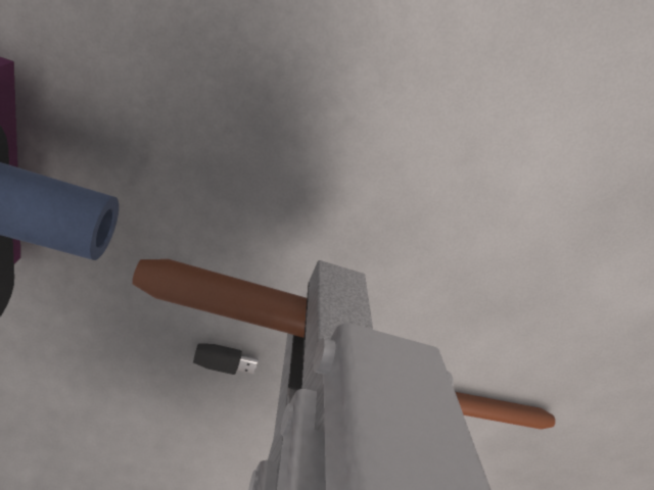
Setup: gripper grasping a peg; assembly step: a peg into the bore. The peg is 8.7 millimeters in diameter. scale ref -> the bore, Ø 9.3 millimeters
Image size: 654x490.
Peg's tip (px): [137, 271]
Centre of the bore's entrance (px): [105, 228]
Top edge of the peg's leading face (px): [141, 259]
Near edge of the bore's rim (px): [99, 226]
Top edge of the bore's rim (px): [111, 209]
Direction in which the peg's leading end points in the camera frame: [-0.94, -0.29, -0.18]
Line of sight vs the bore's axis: 75 degrees
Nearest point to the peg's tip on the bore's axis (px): [157, 243]
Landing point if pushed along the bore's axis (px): [78, 255]

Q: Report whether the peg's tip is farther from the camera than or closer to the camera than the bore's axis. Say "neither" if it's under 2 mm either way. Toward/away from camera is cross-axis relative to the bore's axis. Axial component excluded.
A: Closer

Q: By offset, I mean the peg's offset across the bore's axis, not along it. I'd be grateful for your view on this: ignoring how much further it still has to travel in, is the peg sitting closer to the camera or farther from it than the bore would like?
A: closer
